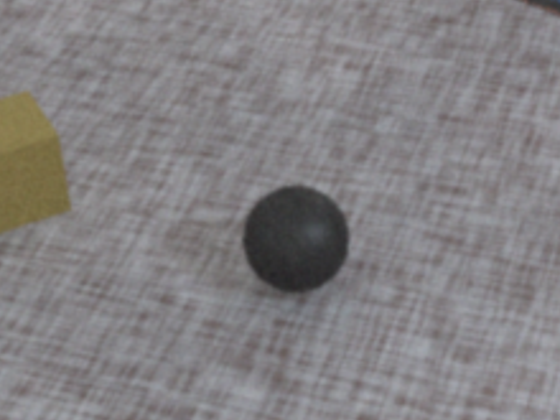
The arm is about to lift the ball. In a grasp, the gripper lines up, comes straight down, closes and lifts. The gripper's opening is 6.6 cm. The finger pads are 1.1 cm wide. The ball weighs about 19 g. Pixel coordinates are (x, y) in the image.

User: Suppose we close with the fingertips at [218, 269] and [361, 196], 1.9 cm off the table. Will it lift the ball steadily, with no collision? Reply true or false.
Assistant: true
